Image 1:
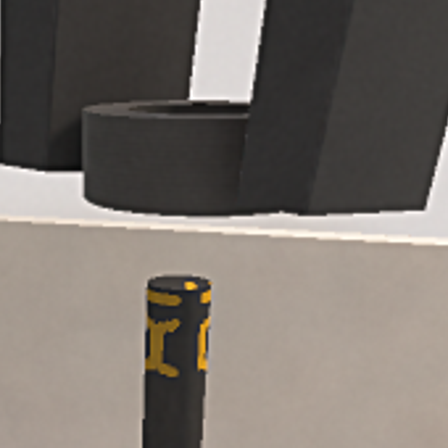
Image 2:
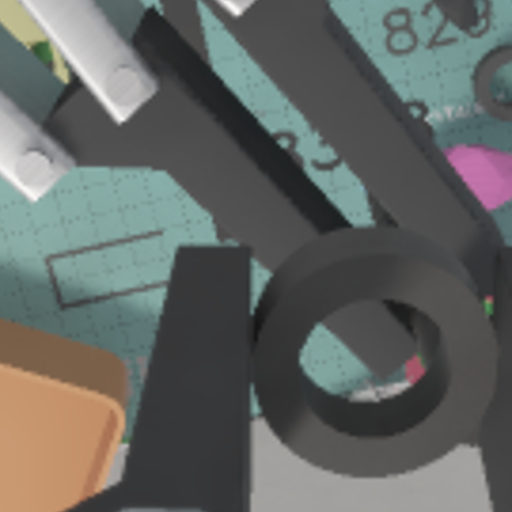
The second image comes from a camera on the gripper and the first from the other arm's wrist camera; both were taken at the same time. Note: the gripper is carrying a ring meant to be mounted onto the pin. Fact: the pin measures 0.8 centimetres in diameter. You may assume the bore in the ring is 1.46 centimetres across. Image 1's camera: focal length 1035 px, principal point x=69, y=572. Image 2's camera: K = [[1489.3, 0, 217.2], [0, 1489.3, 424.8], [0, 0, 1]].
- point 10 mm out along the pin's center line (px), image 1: x=183, y=198
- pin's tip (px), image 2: x=475, y=415
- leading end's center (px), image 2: x=367, y=335
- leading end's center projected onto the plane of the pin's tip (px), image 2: x=356, y=286
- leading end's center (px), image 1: x=197, y=198
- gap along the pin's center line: 13.0 mm
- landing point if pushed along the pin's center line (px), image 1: x=191, y=325
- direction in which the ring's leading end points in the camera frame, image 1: [0.00, 0.88, 0.47]
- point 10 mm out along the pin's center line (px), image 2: x=490, y=457
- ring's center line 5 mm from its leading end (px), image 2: x=372, y=355
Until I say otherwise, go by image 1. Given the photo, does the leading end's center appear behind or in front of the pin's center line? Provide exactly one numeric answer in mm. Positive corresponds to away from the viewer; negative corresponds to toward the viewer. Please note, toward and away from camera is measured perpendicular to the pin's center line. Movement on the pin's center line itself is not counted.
-20.8
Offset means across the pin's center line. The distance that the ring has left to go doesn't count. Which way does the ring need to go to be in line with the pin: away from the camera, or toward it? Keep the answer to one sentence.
It needs to go away from the camera.
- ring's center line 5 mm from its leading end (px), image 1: x=200, y=145
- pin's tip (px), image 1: x=179, y=282
